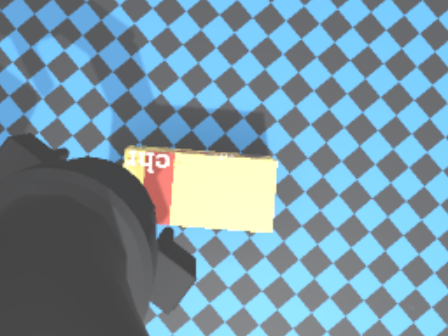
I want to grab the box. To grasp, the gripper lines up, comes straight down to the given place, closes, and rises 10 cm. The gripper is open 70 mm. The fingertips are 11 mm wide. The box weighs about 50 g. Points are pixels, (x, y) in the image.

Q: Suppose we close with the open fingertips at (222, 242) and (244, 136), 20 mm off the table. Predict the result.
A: It's held firmly, and lifts cleanly.
